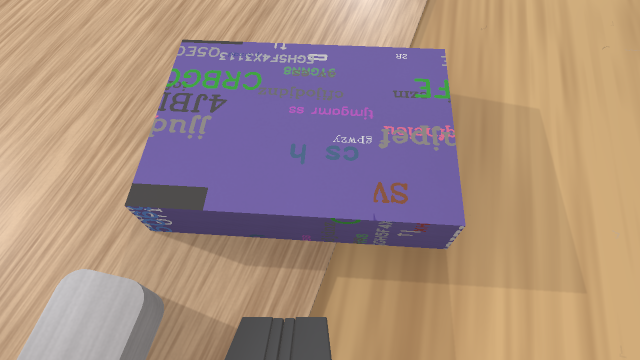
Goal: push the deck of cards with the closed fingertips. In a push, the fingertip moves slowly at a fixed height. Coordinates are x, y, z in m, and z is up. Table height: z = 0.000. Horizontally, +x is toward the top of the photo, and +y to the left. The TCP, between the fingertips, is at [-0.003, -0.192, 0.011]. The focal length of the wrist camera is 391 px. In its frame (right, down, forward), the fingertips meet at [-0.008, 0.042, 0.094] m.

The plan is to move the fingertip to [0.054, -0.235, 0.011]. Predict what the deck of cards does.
It slides, and turns counterclockwise by about 35° (seen from above).
